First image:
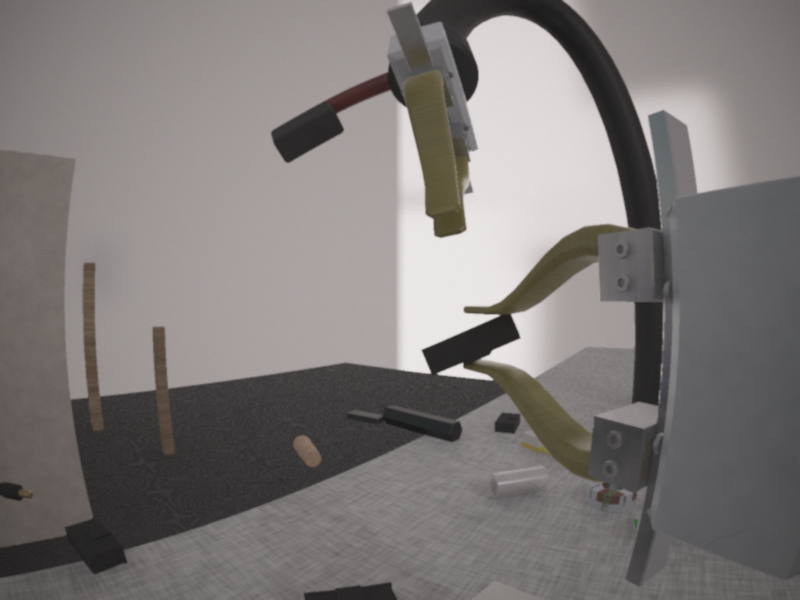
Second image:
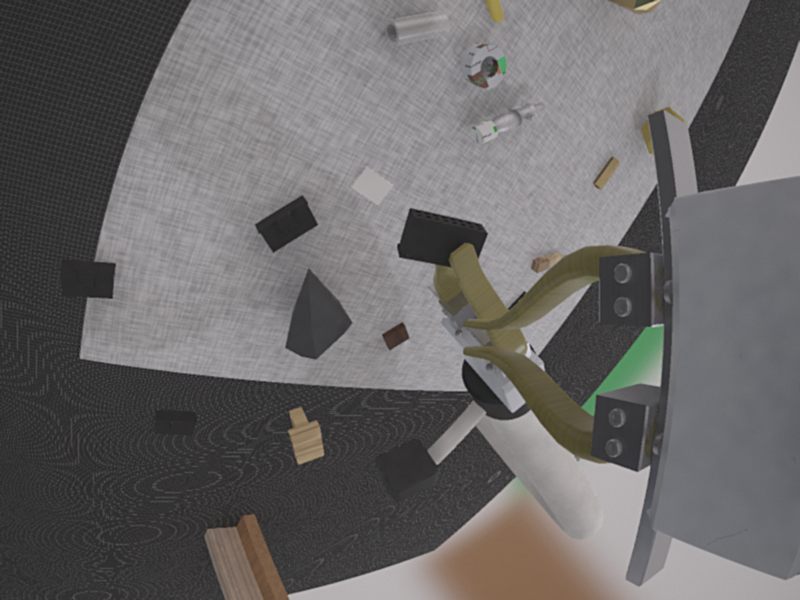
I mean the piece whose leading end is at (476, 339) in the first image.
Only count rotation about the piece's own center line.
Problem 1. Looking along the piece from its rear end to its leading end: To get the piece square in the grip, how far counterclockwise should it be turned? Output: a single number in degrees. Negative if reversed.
-24.1
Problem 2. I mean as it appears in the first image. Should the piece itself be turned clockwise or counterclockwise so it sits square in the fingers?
Clockwise
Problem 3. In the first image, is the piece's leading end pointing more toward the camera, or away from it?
Away
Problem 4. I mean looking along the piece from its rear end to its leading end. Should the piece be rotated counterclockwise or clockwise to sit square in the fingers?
Clockwise
